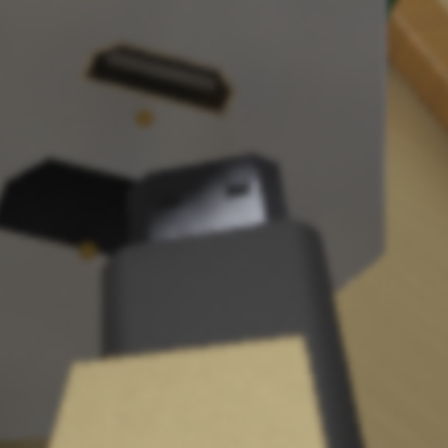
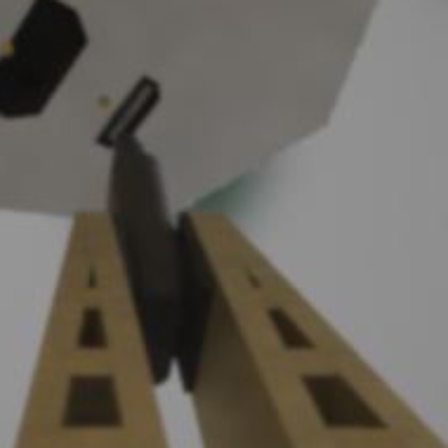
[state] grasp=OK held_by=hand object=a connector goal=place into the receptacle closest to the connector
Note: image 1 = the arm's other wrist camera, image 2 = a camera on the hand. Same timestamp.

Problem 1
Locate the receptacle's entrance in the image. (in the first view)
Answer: [162, 76]
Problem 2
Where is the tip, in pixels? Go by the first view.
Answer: [203, 178]
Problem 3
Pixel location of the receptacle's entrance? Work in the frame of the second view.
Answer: [130, 115]
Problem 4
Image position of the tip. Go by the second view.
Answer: [125, 170]
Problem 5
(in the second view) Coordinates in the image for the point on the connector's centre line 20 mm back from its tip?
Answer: [137, 252]
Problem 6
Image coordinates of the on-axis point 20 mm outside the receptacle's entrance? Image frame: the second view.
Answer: [147, 179]
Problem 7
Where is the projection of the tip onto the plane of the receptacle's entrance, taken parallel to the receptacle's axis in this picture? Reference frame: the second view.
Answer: [117, 133]
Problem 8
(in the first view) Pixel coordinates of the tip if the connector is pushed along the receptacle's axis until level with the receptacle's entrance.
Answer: [199, 87]
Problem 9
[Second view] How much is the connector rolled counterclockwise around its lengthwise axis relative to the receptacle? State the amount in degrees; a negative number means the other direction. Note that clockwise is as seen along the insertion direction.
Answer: 29
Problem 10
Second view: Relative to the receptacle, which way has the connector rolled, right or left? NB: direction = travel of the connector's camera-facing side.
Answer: left
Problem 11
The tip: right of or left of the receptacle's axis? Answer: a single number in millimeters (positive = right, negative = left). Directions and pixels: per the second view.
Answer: -2.9
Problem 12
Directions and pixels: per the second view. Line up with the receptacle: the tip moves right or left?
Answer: right
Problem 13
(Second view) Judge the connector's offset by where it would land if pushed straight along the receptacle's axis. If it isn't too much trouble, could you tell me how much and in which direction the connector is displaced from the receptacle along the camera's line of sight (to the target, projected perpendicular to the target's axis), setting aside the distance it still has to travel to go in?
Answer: 2.7 mm away from the camera
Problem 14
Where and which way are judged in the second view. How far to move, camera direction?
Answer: 2.7 mm toward the camera.
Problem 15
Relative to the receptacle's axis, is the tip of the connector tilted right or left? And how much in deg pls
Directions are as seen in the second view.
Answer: 2° right
